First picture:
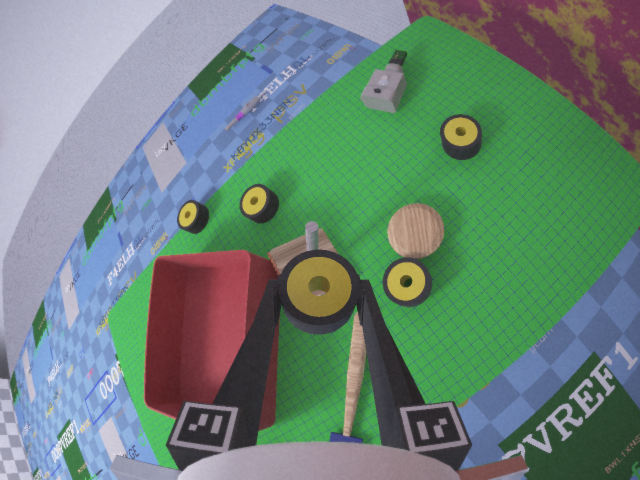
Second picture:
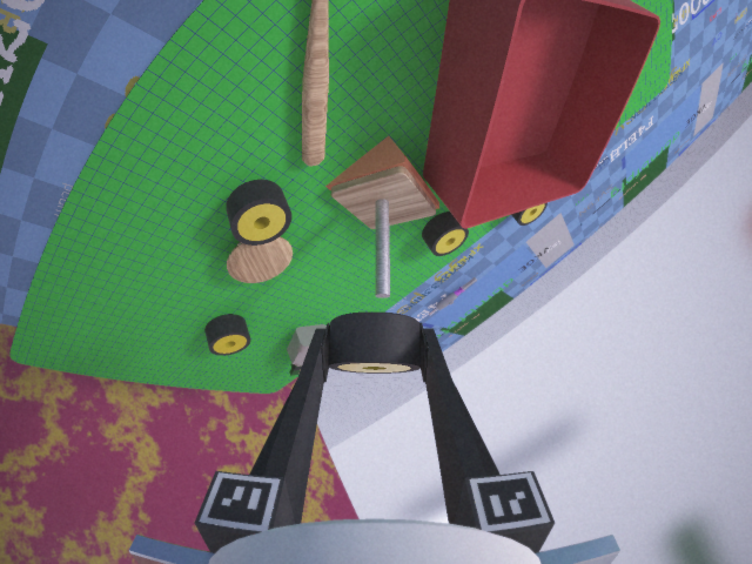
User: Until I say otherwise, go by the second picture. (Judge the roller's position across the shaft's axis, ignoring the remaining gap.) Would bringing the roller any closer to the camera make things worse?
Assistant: Yes
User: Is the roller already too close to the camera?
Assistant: Yes
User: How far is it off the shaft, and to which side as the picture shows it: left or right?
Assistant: 4 mm to the left
